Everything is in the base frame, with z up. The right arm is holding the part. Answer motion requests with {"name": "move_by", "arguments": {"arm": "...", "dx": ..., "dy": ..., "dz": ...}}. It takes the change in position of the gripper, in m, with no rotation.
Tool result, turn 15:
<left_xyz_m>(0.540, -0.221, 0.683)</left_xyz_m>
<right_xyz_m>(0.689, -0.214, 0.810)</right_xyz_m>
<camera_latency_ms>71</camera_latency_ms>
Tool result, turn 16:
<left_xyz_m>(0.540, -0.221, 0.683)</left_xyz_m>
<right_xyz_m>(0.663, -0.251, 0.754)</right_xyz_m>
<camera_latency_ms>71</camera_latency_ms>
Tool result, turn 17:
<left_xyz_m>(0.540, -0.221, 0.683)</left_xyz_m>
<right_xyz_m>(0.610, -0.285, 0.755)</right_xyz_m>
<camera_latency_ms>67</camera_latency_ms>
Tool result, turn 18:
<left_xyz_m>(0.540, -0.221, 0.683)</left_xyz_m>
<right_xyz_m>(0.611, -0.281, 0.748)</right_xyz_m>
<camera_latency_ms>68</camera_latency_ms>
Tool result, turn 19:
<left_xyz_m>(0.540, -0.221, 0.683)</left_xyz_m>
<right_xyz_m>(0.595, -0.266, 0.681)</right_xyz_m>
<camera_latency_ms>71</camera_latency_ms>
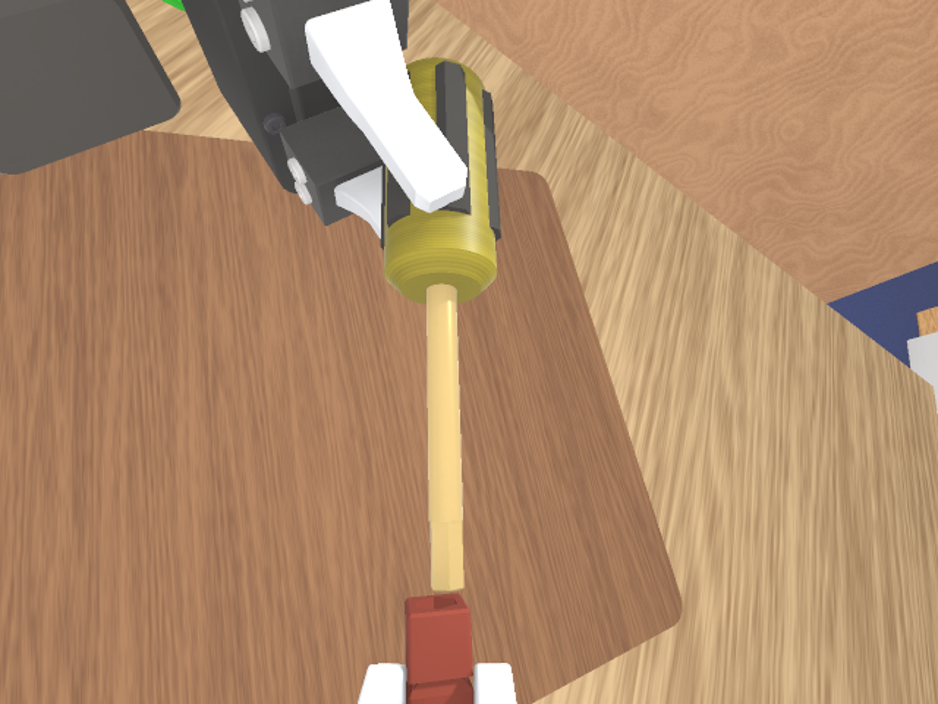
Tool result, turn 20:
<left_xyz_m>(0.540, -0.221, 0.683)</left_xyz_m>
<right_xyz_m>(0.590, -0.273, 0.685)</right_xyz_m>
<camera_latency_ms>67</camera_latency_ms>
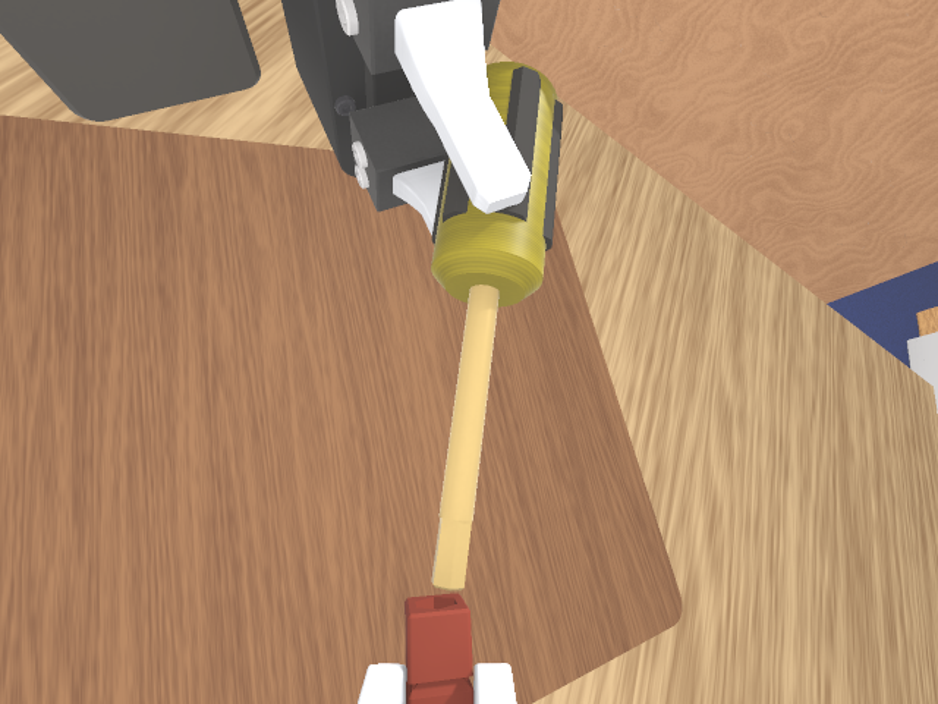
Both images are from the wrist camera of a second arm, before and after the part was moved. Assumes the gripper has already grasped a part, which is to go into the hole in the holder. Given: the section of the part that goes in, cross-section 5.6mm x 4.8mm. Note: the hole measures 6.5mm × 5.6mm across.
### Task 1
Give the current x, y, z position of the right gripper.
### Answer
(0.590, -0.273, 0.685)

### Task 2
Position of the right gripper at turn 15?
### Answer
(0.689, -0.214, 0.810)
